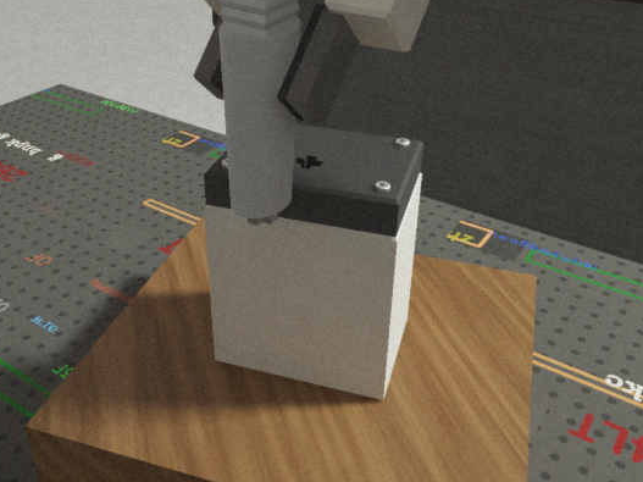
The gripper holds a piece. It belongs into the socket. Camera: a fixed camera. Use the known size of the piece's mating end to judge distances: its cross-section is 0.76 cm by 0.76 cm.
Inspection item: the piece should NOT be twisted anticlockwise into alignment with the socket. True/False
False

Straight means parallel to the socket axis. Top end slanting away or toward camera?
toward

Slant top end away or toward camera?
away

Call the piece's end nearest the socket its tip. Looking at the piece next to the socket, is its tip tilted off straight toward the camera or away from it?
Its tip is tilted off away from the camera.

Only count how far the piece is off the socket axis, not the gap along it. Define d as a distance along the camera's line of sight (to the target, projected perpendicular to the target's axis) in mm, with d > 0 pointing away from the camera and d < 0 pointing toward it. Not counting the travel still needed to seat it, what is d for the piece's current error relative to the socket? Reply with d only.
-32.4

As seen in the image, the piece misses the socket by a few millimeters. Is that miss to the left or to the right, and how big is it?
To the left, 12.4 mm

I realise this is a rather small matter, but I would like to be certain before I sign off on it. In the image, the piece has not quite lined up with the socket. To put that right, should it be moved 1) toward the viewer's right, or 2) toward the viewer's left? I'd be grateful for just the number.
1

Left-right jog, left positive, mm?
-12.4 mm
